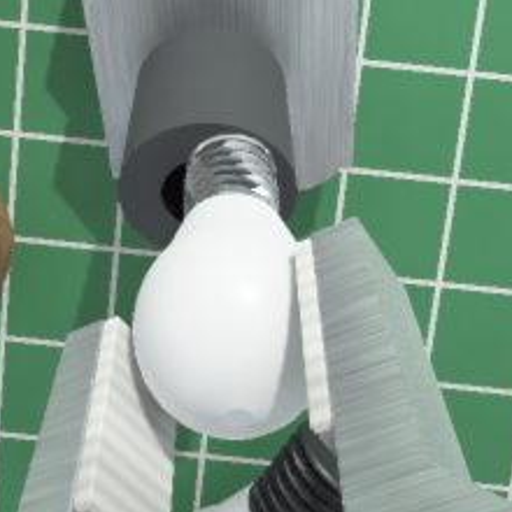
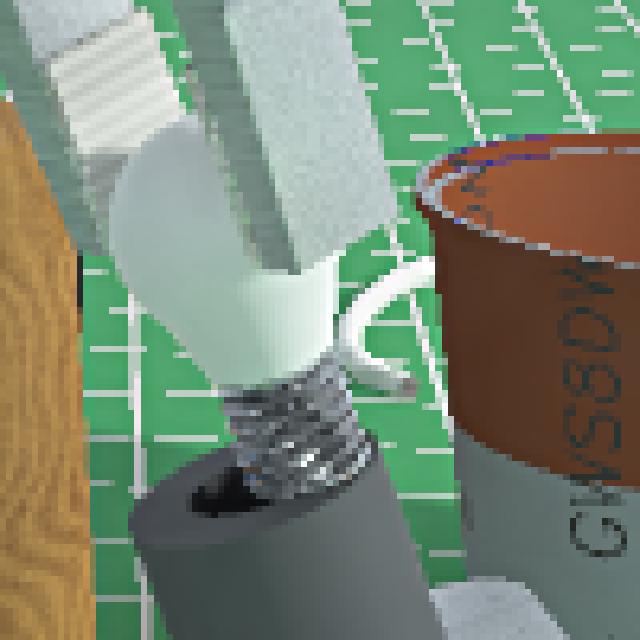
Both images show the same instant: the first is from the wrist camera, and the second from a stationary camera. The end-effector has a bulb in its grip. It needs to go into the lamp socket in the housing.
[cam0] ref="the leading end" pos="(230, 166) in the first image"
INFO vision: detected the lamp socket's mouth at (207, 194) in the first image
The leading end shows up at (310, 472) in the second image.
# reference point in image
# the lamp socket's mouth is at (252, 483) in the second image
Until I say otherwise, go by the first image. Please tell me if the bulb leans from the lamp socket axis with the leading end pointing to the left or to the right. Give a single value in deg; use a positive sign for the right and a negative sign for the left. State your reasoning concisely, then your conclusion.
Leading end at (230, 166)
30 mm back along its center line: (236, 363)
If it were straight, that would be at (230, 366)
The difference has a component of 5.1 px to the right
At about 10.05 px/mm, that's 5.1 / 10.05 = 0.5 mm
Its tail end leans asin(0.5 / 30) = 1° that way, so its leading end points to the left
So: -1
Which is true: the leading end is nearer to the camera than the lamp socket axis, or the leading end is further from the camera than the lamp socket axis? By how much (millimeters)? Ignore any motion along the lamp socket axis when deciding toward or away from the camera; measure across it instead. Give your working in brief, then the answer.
The first image: leading end at (230, 166), lamp socket at (207, 194)
The second image: leading end at (310, 472), lamp socket at (252, 483)
Let g be the gap along the axis, d the offset away from the first image's camera, and s the offset to the right in the first image
s ≈ 3.0 mm
In the first image it looks -3.8 mm out along the axis: 0.68 g + 0.73 d - 0.02 s = -3.8
In the second image it looks -0.8 mm out along the axis: 0.93 g - 0.36 s = -0.8
Solving: g = 0.3 mm, d = -5.4 mm
So: 5.4 mm nearer
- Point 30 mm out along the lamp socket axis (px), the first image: (200, 396)
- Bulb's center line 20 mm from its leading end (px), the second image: (243, 278)
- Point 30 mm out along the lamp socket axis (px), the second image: (146, 192)
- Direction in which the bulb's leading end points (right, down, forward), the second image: [0.32, 0.88, 0.35]
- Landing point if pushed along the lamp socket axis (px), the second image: (311, 474)
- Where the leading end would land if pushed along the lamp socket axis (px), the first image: (230, 164)
